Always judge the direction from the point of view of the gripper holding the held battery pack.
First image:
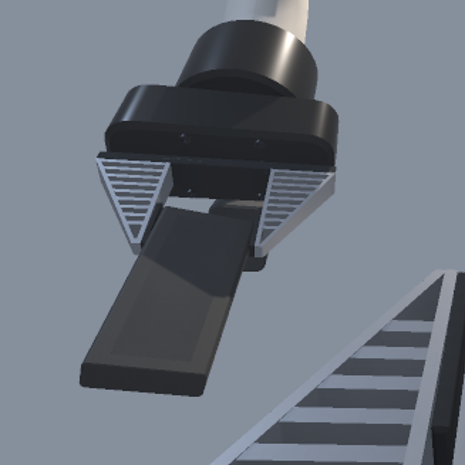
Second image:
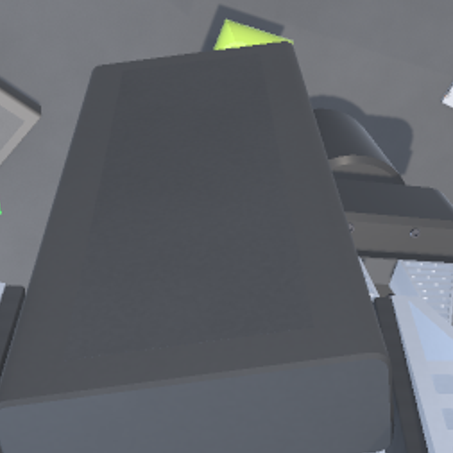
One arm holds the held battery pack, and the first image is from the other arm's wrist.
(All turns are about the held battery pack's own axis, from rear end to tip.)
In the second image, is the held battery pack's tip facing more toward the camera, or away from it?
Away
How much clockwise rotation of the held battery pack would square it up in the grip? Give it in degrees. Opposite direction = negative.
+10
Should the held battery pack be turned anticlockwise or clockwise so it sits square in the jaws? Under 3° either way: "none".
Clockwise
